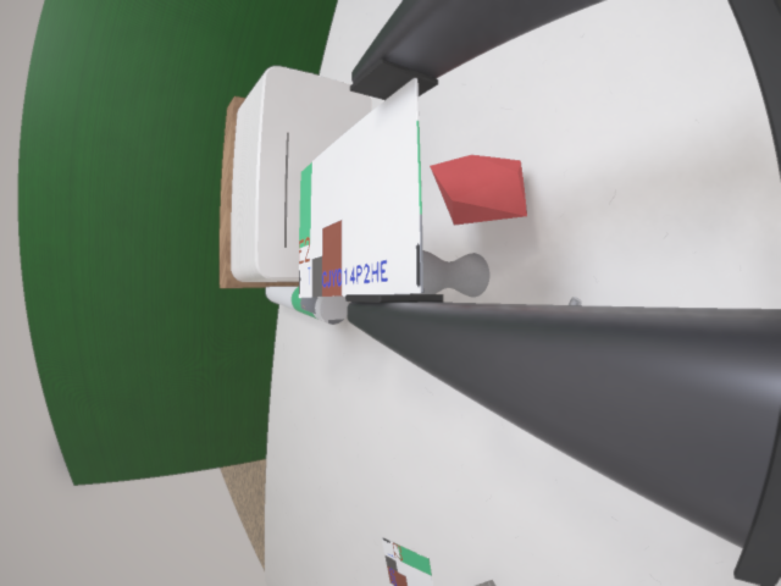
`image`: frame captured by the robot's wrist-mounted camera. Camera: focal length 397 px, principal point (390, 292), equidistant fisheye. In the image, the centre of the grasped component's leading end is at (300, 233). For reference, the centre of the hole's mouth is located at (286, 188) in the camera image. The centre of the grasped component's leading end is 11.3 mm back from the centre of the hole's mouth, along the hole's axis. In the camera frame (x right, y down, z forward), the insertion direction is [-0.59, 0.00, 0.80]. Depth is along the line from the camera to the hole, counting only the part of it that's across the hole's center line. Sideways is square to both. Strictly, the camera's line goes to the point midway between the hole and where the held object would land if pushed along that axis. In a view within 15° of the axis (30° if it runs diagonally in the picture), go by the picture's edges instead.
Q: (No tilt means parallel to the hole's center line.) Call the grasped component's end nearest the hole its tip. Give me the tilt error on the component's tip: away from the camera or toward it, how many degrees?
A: Away from the camera, 4°

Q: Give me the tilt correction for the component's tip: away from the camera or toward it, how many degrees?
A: Toward the camera, 4°

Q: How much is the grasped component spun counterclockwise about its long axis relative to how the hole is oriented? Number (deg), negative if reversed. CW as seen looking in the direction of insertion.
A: -2

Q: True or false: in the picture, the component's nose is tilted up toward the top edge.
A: False

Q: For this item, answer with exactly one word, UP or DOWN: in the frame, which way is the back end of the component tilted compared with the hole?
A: UP

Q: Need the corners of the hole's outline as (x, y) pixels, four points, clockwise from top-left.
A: (286, 134), (289, 134), (287, 245), (284, 245)

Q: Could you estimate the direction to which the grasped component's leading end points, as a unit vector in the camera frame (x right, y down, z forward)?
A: [-0.52, 0.02, 0.85]

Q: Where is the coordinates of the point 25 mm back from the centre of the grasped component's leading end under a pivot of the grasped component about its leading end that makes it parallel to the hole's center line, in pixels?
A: (327, 224)

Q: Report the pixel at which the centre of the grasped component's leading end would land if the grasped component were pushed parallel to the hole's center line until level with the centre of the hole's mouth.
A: (290, 236)
